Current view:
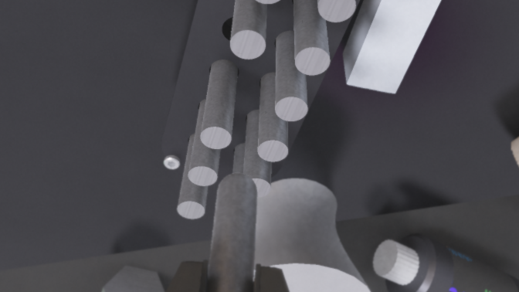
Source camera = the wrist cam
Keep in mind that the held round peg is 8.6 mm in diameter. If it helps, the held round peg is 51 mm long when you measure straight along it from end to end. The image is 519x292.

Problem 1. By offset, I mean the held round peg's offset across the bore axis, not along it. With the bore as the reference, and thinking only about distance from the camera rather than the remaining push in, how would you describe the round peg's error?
Closer to the camera than the target
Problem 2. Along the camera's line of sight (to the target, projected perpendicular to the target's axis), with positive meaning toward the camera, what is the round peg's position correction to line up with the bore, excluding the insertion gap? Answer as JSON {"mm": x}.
{"mm": -1.0}
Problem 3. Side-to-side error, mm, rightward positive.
3.7 mm
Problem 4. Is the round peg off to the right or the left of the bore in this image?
The right
